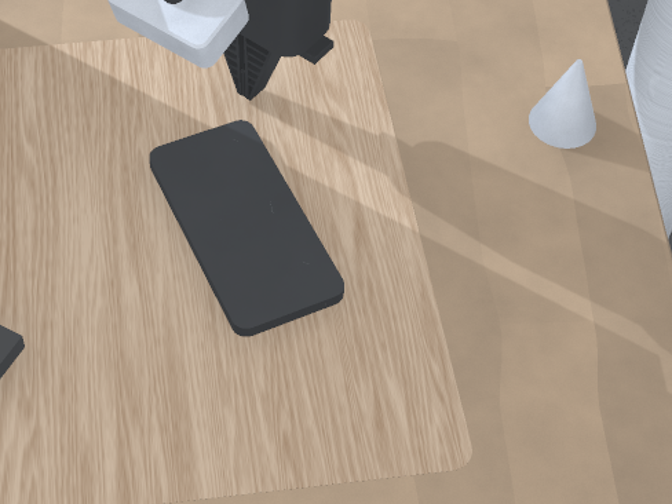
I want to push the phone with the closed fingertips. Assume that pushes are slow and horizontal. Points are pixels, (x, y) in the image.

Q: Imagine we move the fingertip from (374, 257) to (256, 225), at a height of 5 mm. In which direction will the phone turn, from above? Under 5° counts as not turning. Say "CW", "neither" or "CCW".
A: CW
